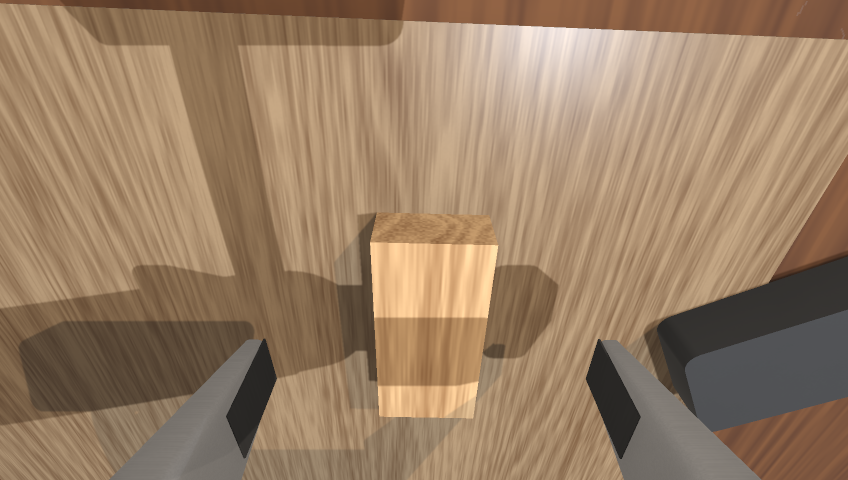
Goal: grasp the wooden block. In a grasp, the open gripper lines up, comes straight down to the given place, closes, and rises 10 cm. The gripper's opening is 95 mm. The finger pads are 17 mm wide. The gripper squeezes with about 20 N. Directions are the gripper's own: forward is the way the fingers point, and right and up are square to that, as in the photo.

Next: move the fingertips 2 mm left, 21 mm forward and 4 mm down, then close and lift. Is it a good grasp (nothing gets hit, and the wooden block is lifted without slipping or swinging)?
Yes

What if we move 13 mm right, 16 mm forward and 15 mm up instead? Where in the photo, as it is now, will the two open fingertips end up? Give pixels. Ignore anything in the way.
(319, 286) and (624, 286)

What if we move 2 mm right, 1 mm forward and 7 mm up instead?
(273, 338) and (600, 338)

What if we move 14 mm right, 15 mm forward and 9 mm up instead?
(325, 301) and (624, 301)
